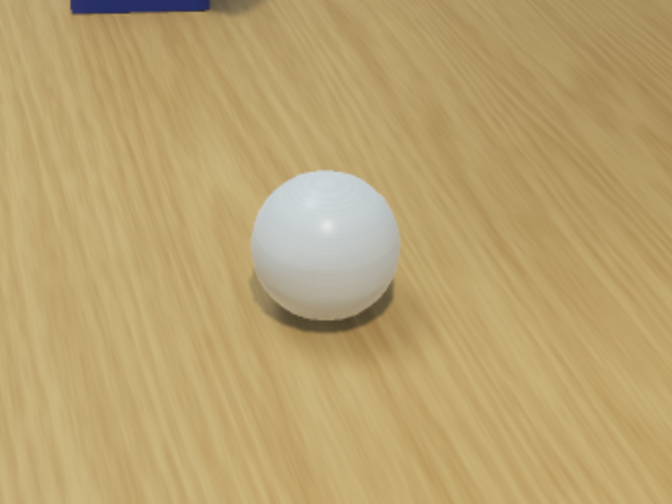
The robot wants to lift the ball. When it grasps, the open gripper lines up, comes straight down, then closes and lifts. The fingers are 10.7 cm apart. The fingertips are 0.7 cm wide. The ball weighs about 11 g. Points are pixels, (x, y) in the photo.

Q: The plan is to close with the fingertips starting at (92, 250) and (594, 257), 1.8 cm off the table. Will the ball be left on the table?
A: No.
